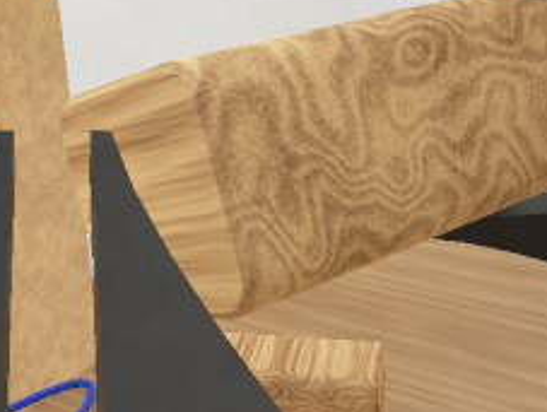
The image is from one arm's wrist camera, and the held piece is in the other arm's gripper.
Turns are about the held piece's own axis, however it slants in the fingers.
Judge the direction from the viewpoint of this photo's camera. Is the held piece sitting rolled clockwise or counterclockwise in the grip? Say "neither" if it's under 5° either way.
counterclockwise
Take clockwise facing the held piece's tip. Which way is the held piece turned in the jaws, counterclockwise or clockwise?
counterclockwise
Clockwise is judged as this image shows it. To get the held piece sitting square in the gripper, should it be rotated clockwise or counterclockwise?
clockwise
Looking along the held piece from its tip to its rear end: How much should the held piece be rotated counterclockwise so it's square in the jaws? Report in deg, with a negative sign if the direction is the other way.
-20
